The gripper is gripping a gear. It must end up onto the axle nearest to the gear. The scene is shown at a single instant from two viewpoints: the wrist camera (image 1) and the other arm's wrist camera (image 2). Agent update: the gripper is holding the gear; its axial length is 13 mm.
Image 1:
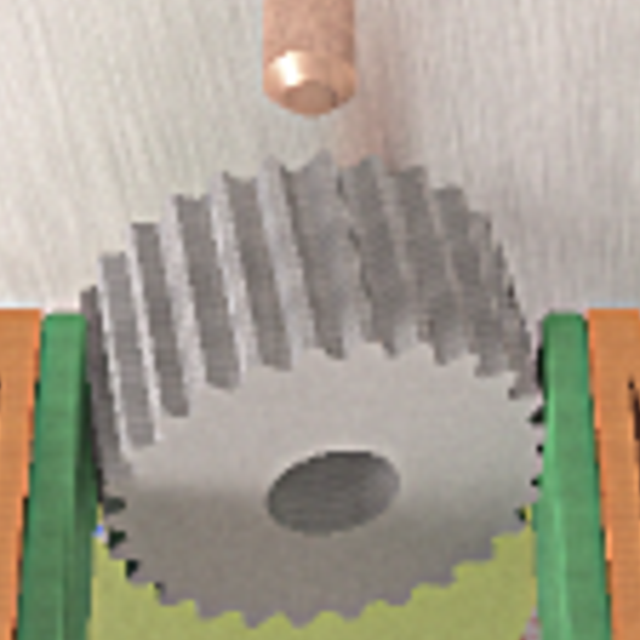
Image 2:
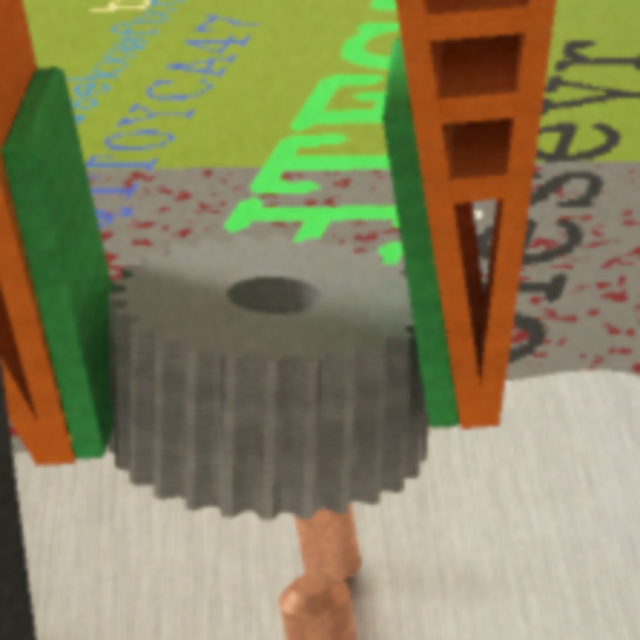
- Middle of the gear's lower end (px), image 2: (270, 446)
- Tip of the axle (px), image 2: (311, 583)
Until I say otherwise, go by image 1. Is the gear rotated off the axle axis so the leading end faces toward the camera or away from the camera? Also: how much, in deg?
Away, 4°
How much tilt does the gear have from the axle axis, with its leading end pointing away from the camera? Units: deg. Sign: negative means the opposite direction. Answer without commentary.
4
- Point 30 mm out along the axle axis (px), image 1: (309, 556)
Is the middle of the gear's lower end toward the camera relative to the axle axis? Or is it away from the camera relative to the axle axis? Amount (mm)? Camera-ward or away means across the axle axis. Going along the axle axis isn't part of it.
Away, 1.4 mm
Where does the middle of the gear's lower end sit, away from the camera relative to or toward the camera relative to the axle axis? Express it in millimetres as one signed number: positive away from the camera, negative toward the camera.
1.4
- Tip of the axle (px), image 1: (310, 98)
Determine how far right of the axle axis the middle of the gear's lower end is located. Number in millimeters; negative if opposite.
-1.0
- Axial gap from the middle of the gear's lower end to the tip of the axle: 13.6 mm
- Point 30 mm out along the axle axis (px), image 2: (250, 243)
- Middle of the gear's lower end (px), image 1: (291, 303)
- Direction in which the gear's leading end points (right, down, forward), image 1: [-0.18, -0.64, 0.75]
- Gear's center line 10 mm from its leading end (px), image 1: (324, 451)
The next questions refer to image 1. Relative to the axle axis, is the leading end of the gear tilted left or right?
Left
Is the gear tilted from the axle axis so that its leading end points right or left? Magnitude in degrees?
Left, 10°
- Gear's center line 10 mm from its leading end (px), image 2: (273, 327)
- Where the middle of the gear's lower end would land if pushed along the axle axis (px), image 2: (297, 594)
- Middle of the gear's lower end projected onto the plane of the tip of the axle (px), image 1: (293, 114)
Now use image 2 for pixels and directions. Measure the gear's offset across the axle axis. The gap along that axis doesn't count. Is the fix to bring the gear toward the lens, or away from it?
Away from the lens, 1.2 mm.
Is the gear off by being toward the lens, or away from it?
Toward the lens, 1.2 mm.
